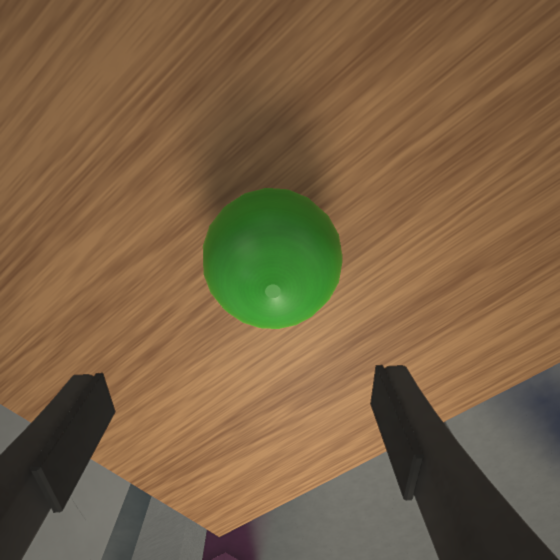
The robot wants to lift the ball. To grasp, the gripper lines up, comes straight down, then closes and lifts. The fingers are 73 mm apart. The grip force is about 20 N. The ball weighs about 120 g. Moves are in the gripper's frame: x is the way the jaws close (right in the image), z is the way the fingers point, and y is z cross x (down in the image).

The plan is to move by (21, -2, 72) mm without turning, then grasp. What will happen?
A finger hits the ball on the way in.
